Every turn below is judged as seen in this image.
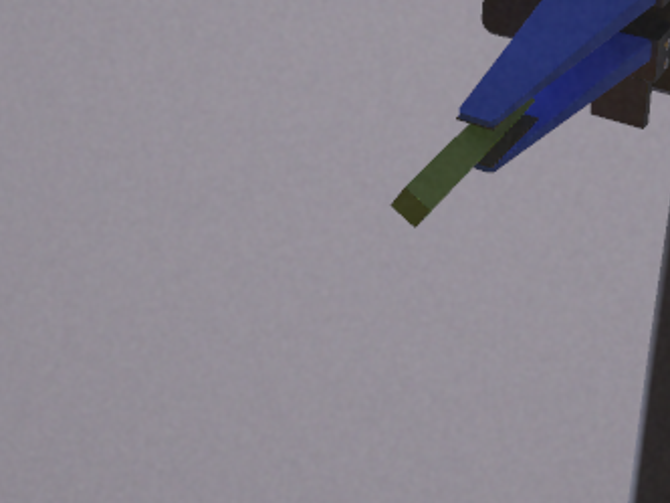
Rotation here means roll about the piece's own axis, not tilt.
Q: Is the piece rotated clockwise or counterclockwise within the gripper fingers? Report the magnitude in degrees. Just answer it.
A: Clockwise, 32°
